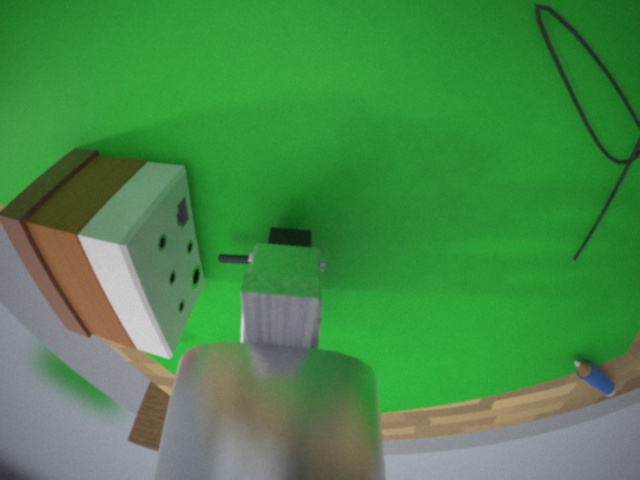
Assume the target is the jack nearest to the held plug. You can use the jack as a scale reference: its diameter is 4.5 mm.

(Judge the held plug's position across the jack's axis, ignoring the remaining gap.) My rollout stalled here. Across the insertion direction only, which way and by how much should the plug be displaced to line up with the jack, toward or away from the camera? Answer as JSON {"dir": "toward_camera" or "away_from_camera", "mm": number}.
{"dir": "away_from_camera", "mm": 2.0}
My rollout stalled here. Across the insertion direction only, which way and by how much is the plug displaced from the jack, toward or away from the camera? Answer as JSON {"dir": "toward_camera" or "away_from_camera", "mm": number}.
{"dir": "toward_camera", "mm": 2.0}
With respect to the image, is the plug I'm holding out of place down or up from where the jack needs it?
down
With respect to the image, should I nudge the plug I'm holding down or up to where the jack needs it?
up
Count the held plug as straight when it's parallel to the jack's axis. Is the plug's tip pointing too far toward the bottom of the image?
Yes
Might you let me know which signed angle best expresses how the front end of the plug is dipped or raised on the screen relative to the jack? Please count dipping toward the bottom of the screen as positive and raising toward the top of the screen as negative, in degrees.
+7°
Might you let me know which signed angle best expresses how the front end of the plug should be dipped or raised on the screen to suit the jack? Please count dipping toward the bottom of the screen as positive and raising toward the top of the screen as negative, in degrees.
-7°
